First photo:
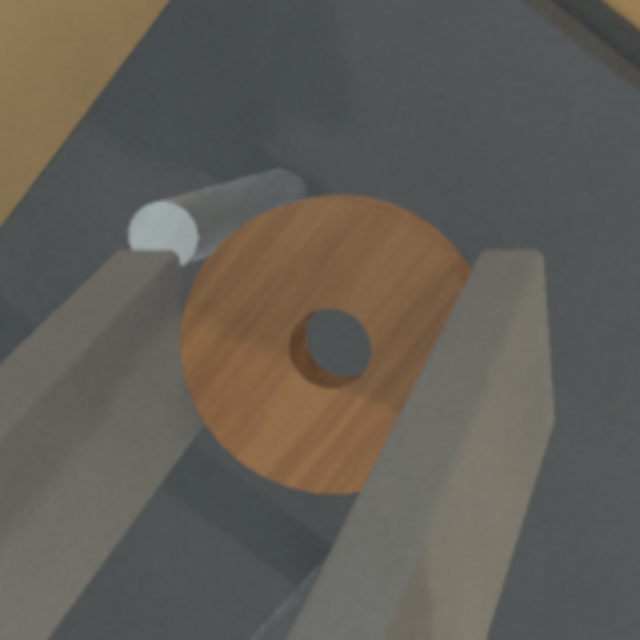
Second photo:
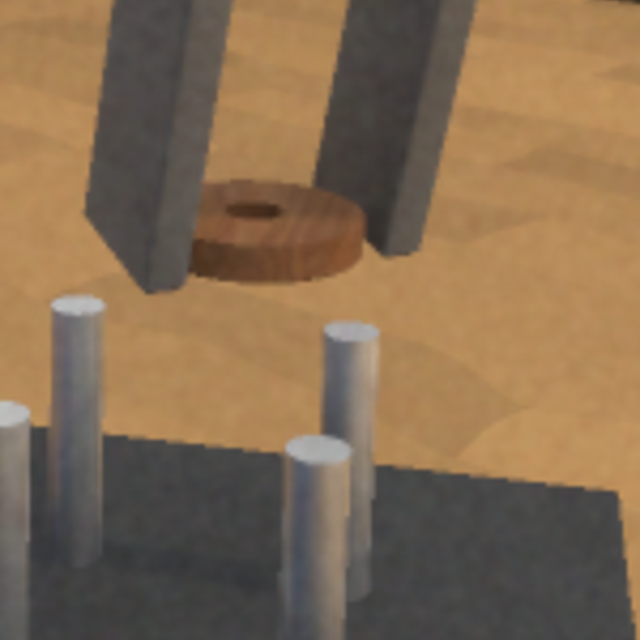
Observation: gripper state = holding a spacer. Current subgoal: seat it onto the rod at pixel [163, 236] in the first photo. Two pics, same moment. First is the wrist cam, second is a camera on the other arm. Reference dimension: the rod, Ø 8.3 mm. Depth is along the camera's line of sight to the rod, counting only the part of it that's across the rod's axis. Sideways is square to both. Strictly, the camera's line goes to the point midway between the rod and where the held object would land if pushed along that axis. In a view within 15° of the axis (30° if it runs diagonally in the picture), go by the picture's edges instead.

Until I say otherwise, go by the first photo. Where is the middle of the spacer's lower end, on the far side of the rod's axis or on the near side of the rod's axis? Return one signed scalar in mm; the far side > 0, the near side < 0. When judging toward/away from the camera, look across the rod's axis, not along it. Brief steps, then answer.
The first photo: leading end at (345, 338), rod at (163, 236)
The second photo: leading end at (253, 247), rod at (78, 305)
Let g be the gap along the axis, d the offset away from the first photo's camera, and s the offset downward in the first photo
s ≈ 19.9 mm
In the first photo it looks -14.3 mm out along the axis: 0.41 g + 0.91 d - 0.11 s = -14.3
In the second photo it looks 8.8 mm out along the axis: 0.94 g - 0.26 d - 0.22 s = 8.8
Solving: g = 9.2 mm, d = -17.5 mm
Final answer: -17.5
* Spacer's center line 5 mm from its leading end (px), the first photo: (332, 347)
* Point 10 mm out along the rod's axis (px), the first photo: (126, 248)
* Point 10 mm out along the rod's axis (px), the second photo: (78, 242)
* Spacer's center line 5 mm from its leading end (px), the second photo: (254, 215)
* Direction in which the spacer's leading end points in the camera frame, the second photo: [-0.02, 0.98, 0.18]
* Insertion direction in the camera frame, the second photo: [-0.02, 0.98, 0.18]
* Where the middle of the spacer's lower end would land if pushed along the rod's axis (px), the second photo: (251, 305)
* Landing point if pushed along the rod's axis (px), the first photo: (368, 322)
